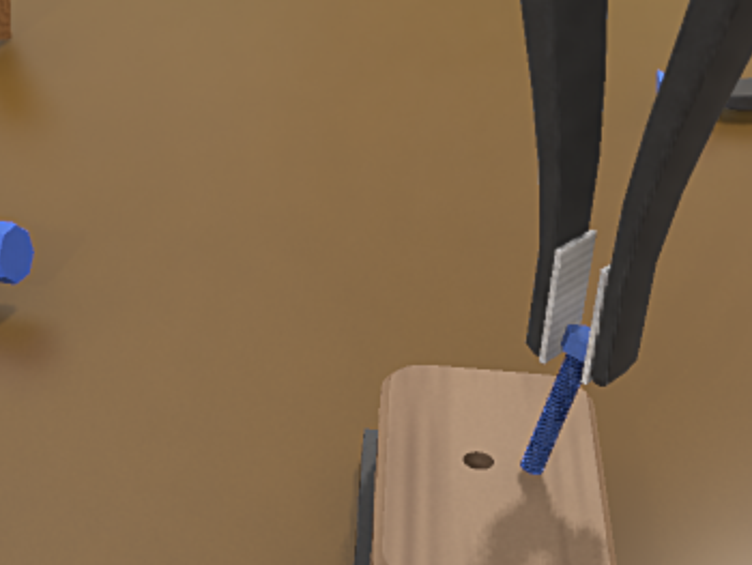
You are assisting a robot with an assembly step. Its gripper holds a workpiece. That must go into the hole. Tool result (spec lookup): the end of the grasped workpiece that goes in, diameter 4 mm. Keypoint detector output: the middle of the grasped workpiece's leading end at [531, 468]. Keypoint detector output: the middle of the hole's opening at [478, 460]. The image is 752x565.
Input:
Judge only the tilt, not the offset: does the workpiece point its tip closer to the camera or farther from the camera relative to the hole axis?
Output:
Closer
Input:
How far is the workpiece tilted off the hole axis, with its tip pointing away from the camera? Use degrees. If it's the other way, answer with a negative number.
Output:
-10.0
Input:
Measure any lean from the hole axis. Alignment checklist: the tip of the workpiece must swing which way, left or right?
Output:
right
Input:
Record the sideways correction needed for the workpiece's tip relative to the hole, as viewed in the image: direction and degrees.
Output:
Right, 13.3°
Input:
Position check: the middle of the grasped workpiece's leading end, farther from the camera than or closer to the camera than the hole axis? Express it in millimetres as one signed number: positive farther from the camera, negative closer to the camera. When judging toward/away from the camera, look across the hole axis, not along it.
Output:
-1.5
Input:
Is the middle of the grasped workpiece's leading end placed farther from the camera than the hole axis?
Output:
No
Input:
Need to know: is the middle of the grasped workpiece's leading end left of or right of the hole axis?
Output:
Right
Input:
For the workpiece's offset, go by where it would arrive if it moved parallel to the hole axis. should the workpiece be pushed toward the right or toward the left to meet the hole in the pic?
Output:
toward the left
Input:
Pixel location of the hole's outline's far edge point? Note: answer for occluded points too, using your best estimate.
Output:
[479, 451]
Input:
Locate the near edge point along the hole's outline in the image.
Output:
[477, 469]
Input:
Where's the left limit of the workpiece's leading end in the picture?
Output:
[519, 464]
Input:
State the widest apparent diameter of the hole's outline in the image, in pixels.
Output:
31
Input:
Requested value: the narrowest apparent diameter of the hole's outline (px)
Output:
18
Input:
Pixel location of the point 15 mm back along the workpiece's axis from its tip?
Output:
[566, 384]
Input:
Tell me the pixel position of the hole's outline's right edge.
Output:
[493, 462]
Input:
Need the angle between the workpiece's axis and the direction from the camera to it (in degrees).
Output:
66.3
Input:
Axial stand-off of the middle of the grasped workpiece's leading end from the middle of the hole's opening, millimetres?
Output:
0.9 mm
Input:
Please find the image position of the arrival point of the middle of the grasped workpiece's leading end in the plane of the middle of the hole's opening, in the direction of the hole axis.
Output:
[530, 473]
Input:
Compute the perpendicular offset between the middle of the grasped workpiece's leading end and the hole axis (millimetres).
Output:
8.5
